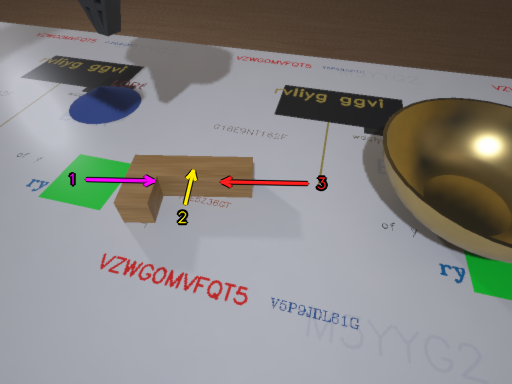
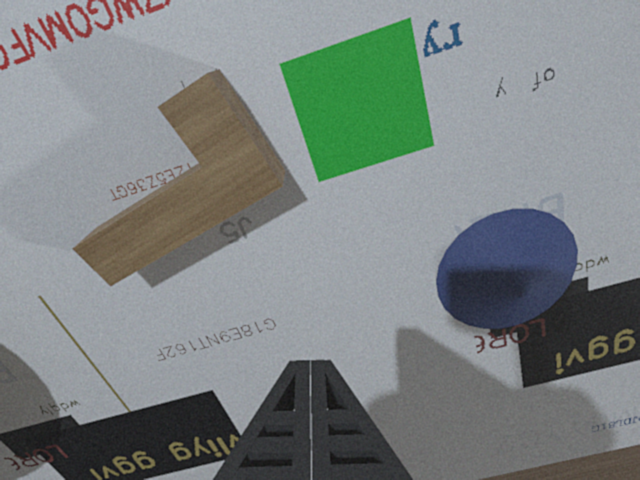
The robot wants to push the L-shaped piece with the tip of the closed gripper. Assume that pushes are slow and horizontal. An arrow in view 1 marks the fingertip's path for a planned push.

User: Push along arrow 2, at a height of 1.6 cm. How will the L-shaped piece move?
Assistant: It slides, and turns counterclockwise by about 15° (seen from above).

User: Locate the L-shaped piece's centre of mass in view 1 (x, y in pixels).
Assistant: (182, 181)
